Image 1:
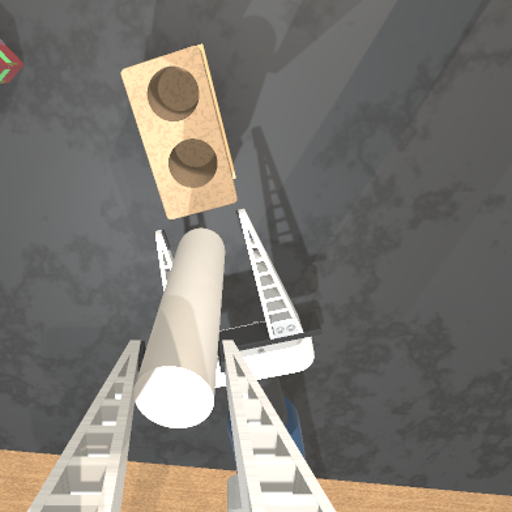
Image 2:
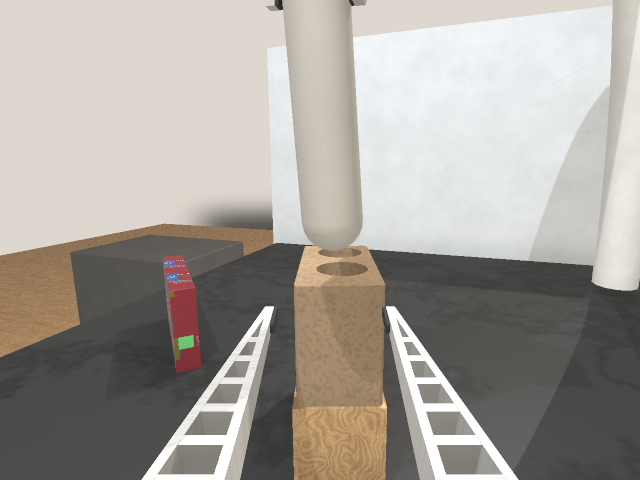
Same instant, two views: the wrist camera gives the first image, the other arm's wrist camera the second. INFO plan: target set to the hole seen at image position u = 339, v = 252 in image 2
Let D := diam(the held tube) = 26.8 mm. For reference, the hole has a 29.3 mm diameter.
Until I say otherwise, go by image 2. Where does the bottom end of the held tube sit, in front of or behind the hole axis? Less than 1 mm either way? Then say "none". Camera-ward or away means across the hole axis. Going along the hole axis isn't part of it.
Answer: In front
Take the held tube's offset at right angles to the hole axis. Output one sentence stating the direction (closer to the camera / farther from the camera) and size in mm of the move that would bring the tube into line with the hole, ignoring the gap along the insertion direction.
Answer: Move it 82.5 mm farther from the camera.
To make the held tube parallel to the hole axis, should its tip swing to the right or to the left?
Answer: Left
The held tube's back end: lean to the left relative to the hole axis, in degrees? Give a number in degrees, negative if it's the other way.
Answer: 4
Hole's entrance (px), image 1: (173, 94)
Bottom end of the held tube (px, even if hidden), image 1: (203, 242)
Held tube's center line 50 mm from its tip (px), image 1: (195, 283)
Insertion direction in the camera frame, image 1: [0.06, -0.41, 0.91]
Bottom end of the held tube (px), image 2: (334, 249)
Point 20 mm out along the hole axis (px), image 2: (339, 222)
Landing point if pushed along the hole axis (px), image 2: (334, 293)
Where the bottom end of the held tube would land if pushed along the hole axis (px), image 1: (203, 229)
